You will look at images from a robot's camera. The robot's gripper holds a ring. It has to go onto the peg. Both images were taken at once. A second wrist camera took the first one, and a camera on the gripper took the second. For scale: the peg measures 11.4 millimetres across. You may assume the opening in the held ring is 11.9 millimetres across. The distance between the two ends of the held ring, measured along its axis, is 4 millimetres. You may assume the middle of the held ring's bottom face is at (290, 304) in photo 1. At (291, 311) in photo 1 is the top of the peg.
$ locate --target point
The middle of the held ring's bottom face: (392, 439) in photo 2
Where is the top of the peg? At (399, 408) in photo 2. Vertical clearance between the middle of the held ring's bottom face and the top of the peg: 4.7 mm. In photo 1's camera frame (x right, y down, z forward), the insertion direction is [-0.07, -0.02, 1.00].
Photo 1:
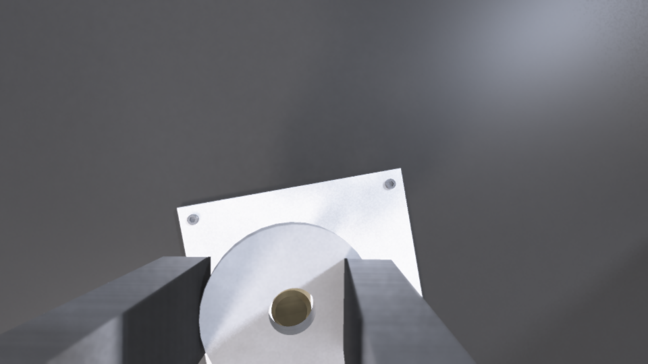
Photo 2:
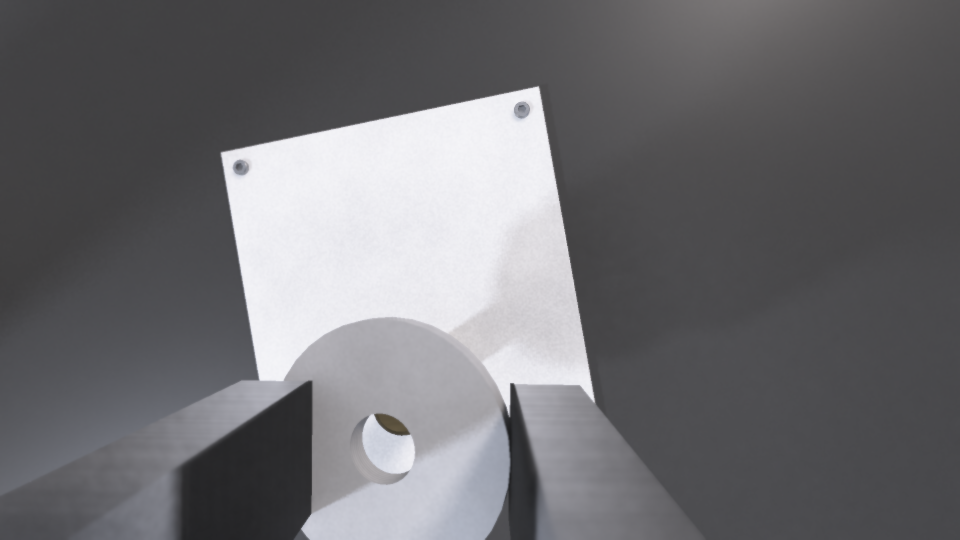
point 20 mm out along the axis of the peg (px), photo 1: (287, 354)
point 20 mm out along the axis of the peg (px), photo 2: (363, 451)
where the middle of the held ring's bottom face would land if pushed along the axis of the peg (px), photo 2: (399, 430)
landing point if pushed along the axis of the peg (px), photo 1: (291, 297)
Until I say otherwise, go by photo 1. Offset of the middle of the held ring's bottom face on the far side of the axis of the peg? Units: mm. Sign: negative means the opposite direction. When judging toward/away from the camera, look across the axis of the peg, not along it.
-4
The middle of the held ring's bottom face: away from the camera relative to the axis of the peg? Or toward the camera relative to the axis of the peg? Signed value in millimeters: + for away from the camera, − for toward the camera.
-4
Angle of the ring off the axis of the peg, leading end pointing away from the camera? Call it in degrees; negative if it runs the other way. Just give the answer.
0
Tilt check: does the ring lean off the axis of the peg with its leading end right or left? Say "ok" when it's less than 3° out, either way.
left
